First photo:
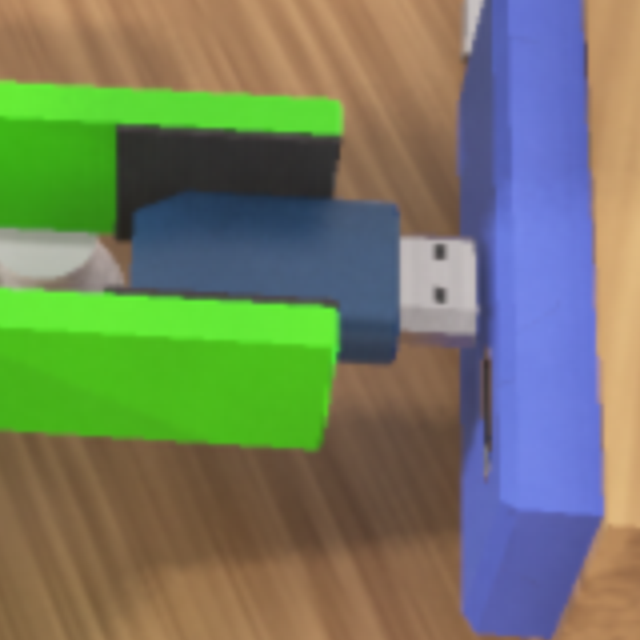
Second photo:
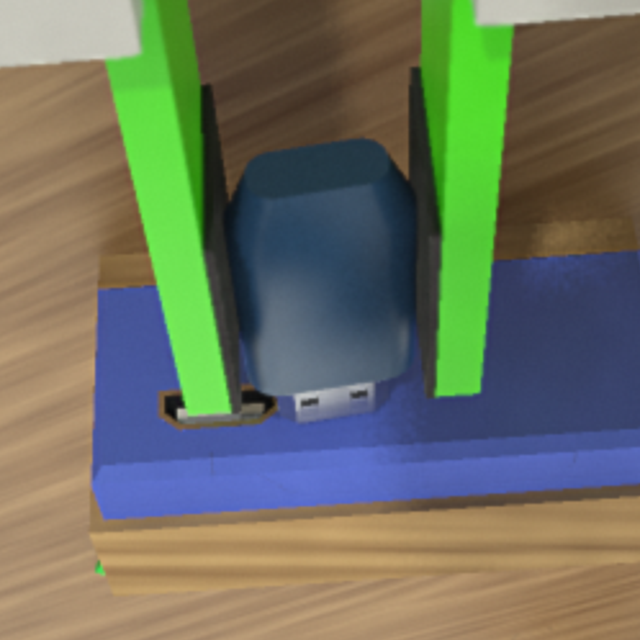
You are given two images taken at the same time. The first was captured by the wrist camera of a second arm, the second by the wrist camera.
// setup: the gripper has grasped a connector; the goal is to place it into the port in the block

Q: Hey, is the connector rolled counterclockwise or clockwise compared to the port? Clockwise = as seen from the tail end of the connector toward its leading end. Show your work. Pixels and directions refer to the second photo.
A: Across its leading end, its midline runs from [278, 413] to [387, 396]
Matched to the port, that would run from [278, 408] to [388, 400]
So it's rolled about 6° counterclockwise
So: counterclockwise
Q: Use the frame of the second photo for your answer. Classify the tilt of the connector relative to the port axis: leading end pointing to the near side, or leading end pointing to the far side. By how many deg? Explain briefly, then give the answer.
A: Leading end at [333, 404]
30 mm back along its center line: [321, 234]
If it were straight, that would be at [323, 238]
The difference has a component of 4.4 px to the far side
At about 7.07 px/mm, that's 4.4 / 7.07 = 0.6 mm
Its tail end leans asin(0.6 / 30) = 1° that way, so its leading end points to the near side
So: 1 degree to the near side
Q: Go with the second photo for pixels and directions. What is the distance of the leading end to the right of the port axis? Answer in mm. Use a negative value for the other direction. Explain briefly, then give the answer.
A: Leading end at [333, 404], port at [219, 406]
Gap along the axis ≈ 1.5 mm
Pushed straight in, it lands at [333, 411]
Its miss has a component of 112.6 px right
Scale that way ≈ 7.76 px/mm
Offset = 112.6 / 7.76 = 14.5 mm
So: 14.5
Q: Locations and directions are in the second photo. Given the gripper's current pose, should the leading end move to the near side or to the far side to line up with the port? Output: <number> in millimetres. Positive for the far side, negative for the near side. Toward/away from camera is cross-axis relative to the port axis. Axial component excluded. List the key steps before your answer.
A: The second photo: leading end at [333, 404], port at [219, 406]
The first photo: leading end at [475, 287], port at [487, 410]
Let g be the gap along the axis, d the offset away from the second photo's camera, and s the offset to the right in the second photo
s ≈ 14.5 mm
In the second photo it looks -2.3 mm out along the axis: 0.59 g + 0.8 d - 0.06 s = -2.3
In the first photo it looks 2.2 mm out along the axis: 0.99 g + 0.11 d + 0.07 s = 2.2
Solving: g = 1.5 mm, d = -2.9 mm
So: 2.9
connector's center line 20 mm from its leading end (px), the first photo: [299, 277]
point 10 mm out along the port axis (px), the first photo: [397, 403]
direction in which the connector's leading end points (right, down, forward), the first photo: [1.00, 0.05, -0.08]
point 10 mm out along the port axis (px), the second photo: [210, 358]
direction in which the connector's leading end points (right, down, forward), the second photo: [0.07, 0.48, 0.87]
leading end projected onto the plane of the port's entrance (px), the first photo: [488, 288]
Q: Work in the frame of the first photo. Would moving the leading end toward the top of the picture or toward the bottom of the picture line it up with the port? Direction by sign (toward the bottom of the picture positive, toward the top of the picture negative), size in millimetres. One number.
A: 13.7
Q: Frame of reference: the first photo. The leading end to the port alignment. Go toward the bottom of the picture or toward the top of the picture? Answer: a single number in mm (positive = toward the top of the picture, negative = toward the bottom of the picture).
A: -13.7
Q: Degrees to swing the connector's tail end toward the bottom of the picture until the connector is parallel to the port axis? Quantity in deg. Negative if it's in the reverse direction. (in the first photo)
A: -1
